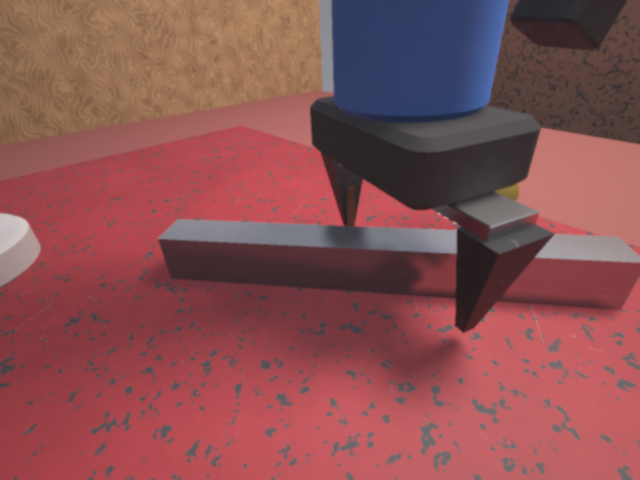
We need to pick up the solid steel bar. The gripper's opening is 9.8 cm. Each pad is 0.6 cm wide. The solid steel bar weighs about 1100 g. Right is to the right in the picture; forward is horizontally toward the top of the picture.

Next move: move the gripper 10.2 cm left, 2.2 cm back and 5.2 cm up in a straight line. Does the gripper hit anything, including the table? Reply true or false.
false
